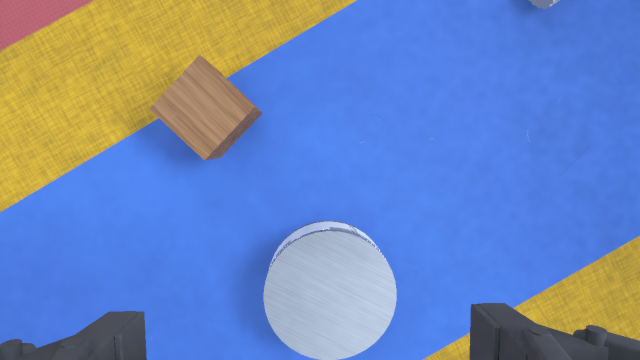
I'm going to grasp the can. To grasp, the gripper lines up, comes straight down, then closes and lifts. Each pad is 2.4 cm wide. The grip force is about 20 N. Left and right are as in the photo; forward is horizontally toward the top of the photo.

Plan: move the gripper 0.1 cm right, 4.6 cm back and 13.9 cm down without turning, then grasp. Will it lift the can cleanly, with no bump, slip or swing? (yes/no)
no

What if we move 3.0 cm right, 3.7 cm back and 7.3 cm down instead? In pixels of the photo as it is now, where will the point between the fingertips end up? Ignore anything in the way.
(366, 339)

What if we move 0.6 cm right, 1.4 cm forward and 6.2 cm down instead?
(321, 248)

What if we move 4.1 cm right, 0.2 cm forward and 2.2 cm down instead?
(418, 307)
